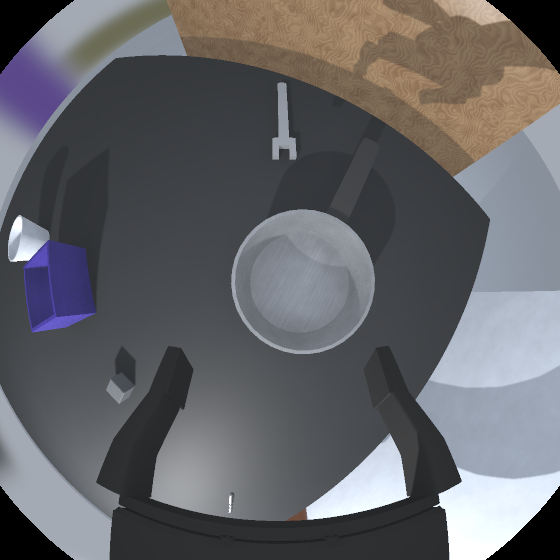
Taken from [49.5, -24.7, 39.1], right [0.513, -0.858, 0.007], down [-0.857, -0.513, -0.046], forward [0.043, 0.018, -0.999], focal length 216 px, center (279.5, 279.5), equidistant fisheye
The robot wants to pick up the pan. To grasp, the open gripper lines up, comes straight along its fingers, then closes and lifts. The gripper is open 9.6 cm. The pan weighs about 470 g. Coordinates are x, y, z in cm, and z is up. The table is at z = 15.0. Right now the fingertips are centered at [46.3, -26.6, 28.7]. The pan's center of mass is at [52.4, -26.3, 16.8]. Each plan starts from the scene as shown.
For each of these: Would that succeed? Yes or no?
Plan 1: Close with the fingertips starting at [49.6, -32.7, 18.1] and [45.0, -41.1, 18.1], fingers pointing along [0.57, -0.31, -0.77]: No
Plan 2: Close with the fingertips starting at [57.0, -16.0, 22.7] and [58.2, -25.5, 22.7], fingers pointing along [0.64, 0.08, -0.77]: No
